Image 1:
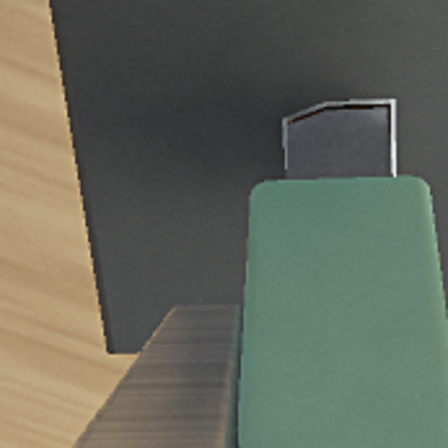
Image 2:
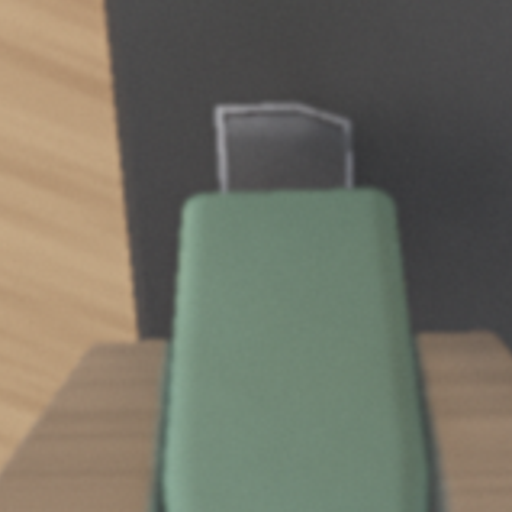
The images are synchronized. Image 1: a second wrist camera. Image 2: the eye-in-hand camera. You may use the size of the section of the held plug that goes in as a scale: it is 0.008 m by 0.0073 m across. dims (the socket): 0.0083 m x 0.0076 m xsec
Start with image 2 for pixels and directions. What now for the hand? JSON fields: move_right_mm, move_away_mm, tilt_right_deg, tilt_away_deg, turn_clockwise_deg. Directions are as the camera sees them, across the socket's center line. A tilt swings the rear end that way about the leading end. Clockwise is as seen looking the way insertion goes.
{"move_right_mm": -0.2, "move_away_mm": 0.0, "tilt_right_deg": 0, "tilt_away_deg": 0, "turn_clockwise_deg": 0}
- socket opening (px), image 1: (339, 151)
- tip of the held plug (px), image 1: (337, 153)
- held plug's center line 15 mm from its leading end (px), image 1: (342, 285)
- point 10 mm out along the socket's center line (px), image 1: (342, 235)
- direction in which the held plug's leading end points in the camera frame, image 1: [0.02, -0.55, 0.84]
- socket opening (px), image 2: (285, 165)
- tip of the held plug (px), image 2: (287, 166)
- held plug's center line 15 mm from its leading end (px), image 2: (291, 317)
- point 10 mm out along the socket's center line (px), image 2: (288, 261)
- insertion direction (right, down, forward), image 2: [0.03, -0.53, 0.84]
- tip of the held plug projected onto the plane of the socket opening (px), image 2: (287, 164)
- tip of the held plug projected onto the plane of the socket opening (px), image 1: (337, 152)
